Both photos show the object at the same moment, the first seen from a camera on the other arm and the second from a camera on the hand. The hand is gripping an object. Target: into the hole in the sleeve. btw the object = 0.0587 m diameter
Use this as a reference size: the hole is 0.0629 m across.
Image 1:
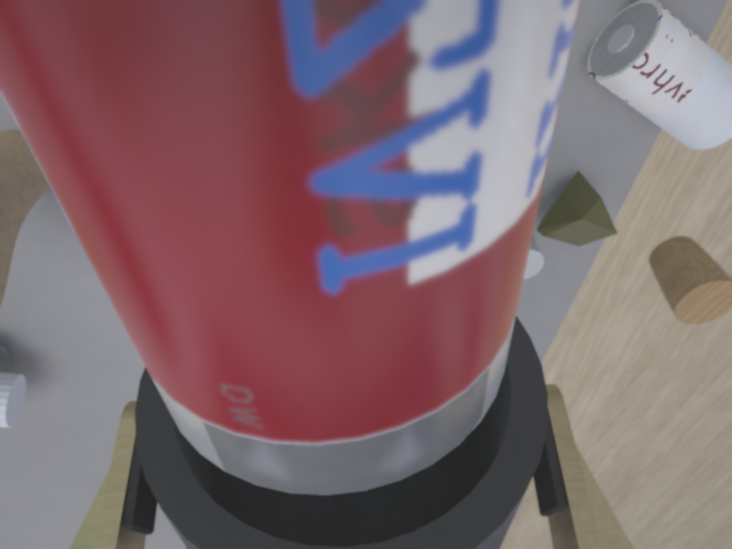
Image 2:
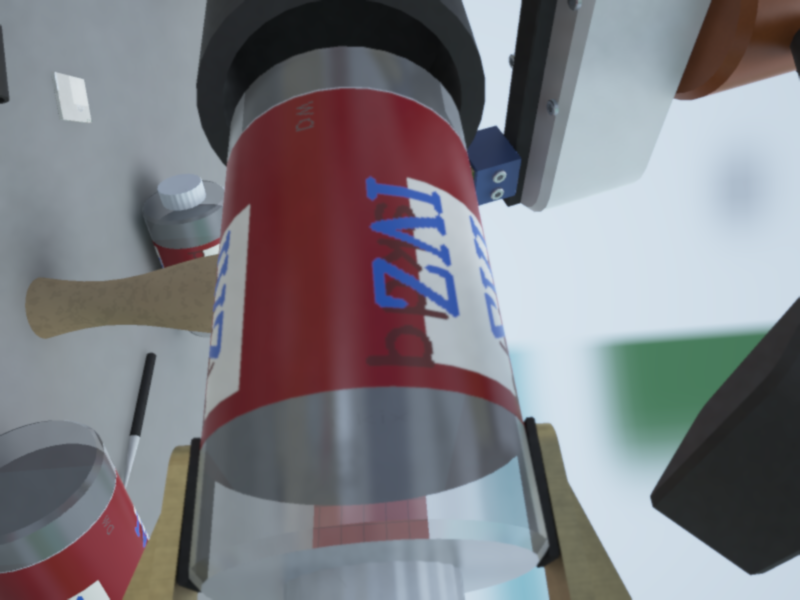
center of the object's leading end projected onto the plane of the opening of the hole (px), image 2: (345, 116)
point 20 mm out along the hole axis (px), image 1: (338, 303)
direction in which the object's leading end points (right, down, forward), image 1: [0.05, 0.71, 0.70]

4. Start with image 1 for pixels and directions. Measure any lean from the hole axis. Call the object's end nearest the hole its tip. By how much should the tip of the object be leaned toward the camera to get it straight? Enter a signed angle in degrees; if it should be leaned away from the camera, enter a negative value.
-2°

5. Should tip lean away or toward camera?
away
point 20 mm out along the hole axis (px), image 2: (350, 164)
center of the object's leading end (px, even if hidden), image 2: (347, 143)

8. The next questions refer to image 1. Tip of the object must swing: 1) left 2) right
1
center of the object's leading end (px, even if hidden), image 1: (334, 337)
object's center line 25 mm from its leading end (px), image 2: (352, 216)
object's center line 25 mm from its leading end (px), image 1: (319, 227)
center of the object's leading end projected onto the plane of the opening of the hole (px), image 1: (337, 372)

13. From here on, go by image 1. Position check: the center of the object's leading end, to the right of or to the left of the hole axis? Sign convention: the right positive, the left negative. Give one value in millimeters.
-1.0

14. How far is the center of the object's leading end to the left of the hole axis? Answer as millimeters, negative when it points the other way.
+1.0
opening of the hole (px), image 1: (342, 372)
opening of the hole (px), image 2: (345, 113)
